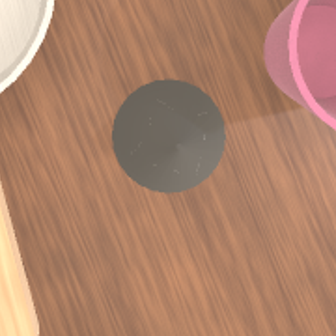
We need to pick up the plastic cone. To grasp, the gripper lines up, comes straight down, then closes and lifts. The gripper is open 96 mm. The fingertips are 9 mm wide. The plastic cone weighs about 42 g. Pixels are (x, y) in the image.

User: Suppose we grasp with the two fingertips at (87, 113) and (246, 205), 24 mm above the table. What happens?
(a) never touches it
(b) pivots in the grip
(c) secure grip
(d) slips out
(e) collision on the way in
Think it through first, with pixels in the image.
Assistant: Way in: clear.
The fingers overlap it by 11 mm from their tips.
They meet a corner or a slope.
That's too steep for friction to hold.
Answer: d
